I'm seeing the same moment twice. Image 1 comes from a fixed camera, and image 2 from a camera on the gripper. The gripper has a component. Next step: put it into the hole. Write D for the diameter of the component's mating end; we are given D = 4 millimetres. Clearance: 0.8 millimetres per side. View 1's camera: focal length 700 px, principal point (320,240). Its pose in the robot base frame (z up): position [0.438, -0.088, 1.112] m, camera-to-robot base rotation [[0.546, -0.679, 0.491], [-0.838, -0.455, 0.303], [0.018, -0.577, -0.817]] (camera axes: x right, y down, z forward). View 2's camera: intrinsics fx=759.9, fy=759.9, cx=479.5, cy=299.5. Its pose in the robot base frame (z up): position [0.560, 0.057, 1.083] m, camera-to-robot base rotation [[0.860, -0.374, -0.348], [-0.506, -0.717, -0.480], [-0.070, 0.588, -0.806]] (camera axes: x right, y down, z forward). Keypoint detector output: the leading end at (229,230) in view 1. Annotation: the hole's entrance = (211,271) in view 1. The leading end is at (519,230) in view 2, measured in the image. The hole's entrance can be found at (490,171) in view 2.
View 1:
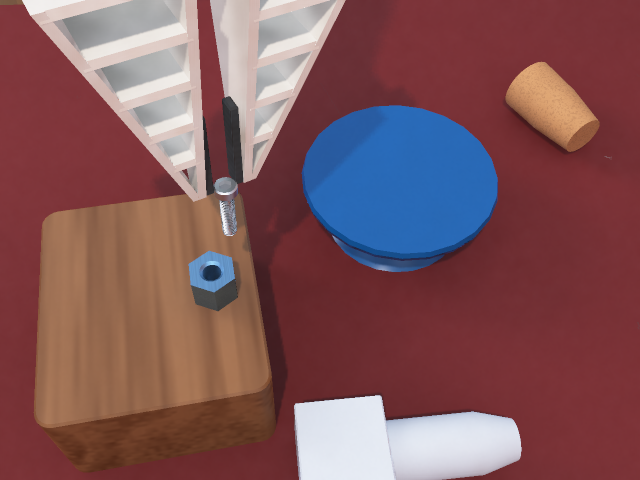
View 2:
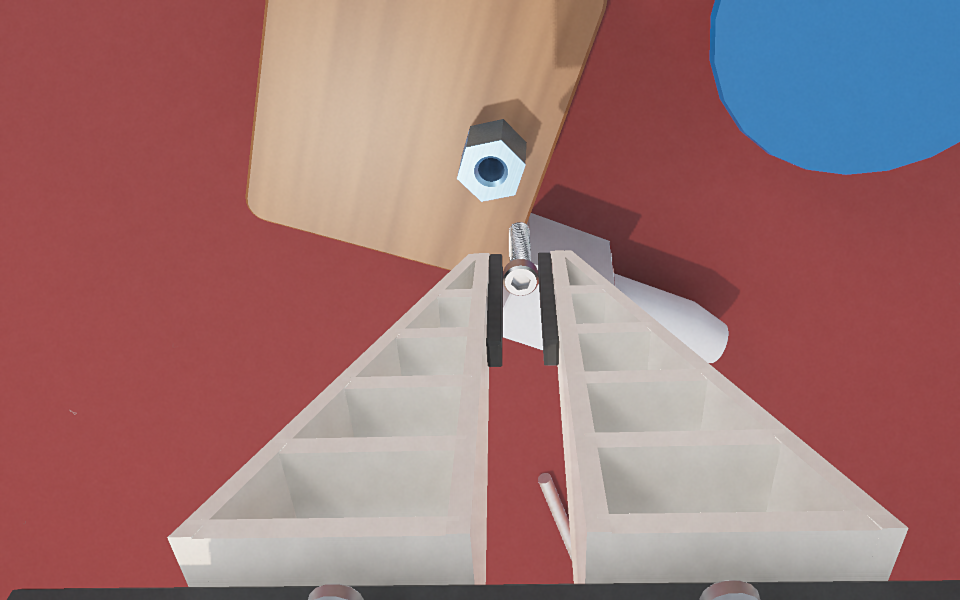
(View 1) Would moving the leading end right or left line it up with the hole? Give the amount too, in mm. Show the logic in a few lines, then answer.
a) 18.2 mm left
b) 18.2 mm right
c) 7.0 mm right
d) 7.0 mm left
Leading end at (229,230), hole at (211,271)
Gap along the axis ≈ 19.5 mm
Pushed straight in, it lands at (235,269)
Its miss has a component of 23.9 px right
Scale that way ≈ 3.41 px/mm
Offset = 23.9 / 3.41 = 7.0 mm
So: d
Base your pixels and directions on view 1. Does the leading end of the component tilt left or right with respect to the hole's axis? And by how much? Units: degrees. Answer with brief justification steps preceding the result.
Leading end at (229,230)
10 mm back along its center line: (227,207)
If it were straight, that would be at (226,208)
The difference has a component of 1.2 px right
At about 3.83 px/mm, that's 1.2 / 3.83 = 0.3 mm
Its rear end leans asin(0.3 / 10) = 2° that way, so its leading end points left
So: left, 2°
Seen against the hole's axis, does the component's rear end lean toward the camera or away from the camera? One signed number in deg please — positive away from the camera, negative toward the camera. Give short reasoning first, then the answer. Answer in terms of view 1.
Leading end at (229,230)
10 mm back along its center line: (227,207)
If it were straight, that would be at (226,208)
The difference has a component of 1.4 px away from the camera
At about 2.99 px/mm, that's 1.4 / 2.99 = 0.5 mm
Its rear end leans asin(0.5 / 10) = 3° that way, so its leading end points toward the camera
So: 3
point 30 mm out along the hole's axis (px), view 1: (199,209)
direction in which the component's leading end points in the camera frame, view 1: [-0.04, 0.62, 0.78]
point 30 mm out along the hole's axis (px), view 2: (481,247)
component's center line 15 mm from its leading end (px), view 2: (520,271)
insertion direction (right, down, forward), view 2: [0.07, -0.59, 0.81]
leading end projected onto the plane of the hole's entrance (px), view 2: (521,183)
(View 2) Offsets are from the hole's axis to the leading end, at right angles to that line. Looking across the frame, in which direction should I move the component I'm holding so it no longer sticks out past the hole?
To the left.
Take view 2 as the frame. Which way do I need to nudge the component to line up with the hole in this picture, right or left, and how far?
Left, 6.8 mm
